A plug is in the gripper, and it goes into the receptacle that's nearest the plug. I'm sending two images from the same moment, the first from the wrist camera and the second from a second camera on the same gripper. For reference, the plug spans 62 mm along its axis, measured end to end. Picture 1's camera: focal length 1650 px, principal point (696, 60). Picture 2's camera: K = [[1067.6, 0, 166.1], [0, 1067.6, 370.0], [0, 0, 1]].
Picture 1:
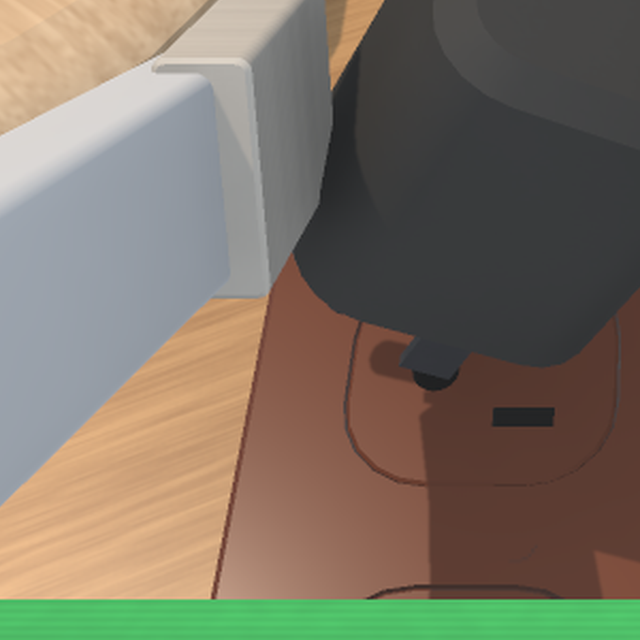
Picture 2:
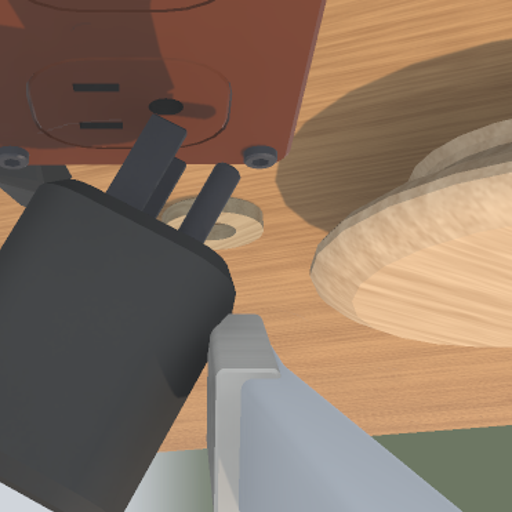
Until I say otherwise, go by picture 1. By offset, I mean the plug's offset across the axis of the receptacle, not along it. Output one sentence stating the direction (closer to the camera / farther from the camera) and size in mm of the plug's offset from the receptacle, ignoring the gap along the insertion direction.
The plug is 7.3 mm farther from the camera.

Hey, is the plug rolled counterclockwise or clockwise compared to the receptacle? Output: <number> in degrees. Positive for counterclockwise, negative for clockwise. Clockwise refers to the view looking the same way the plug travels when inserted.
0

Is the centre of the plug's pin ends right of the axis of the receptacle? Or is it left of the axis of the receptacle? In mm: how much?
9.5 mm left

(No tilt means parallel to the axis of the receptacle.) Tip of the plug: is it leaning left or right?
Left.

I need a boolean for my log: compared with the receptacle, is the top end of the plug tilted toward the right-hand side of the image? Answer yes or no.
yes
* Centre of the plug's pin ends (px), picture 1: (389, 312)
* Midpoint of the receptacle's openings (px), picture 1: (484, 369)
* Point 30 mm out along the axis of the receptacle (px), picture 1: (457, 228)
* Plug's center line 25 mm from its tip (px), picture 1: (470, 201)
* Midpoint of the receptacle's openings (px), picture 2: (130, 107)
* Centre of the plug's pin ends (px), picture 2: (198, 153)
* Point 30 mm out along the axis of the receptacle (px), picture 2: (128, 280)
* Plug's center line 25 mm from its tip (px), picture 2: (124, 279)
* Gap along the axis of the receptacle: 6.2 mm
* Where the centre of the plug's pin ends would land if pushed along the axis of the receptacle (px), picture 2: (197, 119)
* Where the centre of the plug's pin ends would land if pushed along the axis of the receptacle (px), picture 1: (396, 339)
